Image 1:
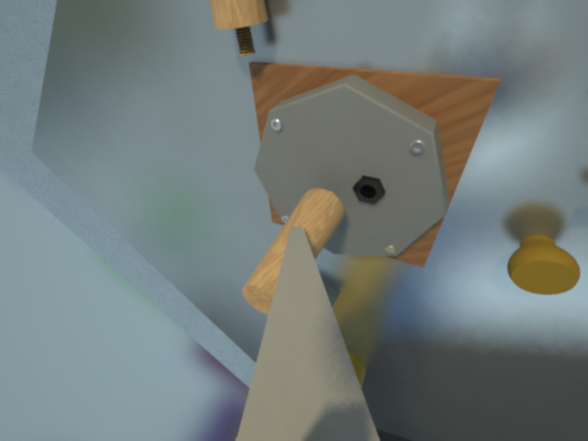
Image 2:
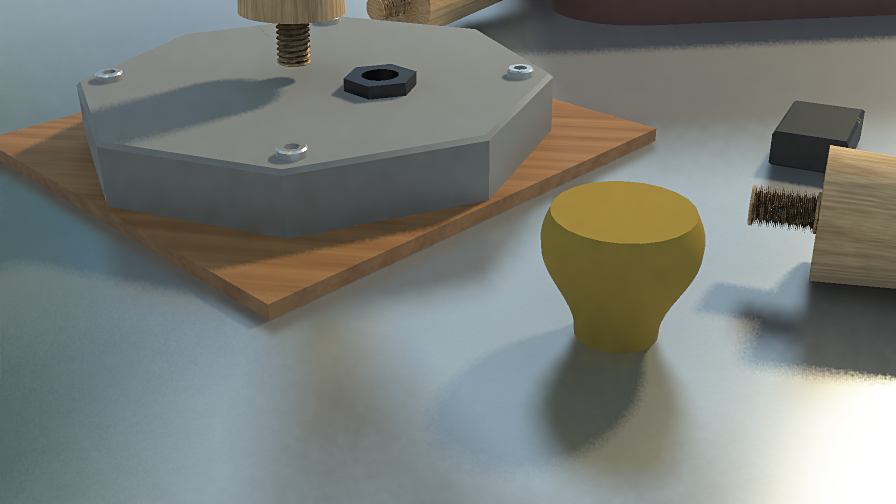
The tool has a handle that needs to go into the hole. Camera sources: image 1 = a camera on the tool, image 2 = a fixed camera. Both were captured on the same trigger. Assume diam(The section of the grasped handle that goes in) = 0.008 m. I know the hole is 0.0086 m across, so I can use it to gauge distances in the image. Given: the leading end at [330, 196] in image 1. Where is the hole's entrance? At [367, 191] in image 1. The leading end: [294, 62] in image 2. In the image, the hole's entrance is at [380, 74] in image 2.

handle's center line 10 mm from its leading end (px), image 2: [292, 20]
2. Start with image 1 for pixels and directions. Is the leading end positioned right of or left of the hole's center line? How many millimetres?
17 mm left
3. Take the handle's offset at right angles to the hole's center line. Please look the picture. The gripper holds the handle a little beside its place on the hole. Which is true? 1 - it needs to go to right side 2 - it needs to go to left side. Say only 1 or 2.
1
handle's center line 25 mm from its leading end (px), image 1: [312, 222]
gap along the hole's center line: 1 mm
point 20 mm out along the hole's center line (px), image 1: [356, 215]
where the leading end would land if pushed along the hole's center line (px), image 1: [330, 195]
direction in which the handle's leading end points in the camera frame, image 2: [-0.02, 0.90, 0.43]
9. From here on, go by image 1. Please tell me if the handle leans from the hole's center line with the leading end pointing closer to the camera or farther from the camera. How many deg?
3° farther
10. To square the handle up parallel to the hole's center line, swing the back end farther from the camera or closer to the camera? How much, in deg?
3° farther
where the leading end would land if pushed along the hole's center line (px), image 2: [294, 65]
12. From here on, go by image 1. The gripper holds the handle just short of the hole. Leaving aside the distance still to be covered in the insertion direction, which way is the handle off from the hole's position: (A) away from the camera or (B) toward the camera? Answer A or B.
A
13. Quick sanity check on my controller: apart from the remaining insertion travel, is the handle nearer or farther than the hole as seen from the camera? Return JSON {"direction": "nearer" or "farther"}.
{"direction": "farther"}
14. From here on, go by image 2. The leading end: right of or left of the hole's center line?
left
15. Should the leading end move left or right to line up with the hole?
right
